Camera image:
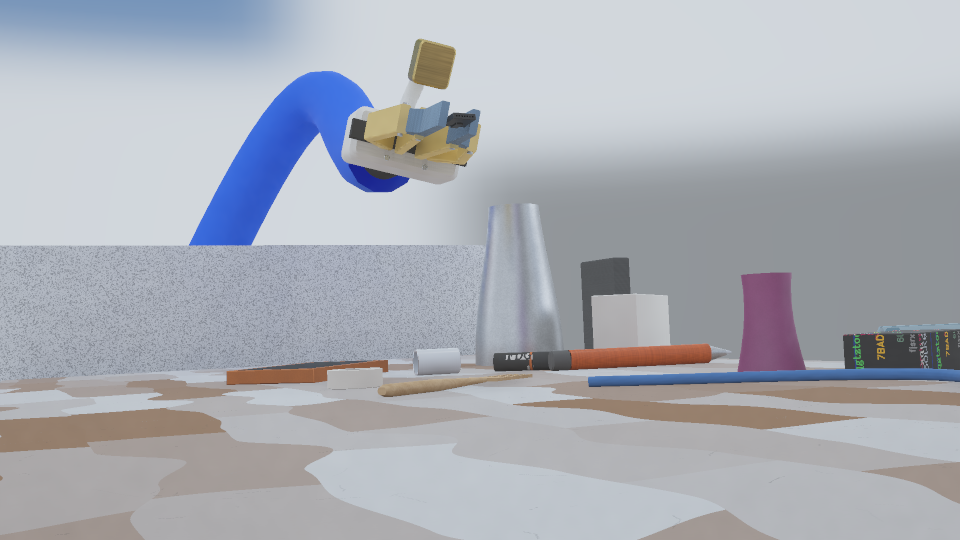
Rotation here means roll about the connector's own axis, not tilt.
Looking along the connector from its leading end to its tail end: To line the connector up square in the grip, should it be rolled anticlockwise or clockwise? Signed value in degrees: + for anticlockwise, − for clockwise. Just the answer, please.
-11
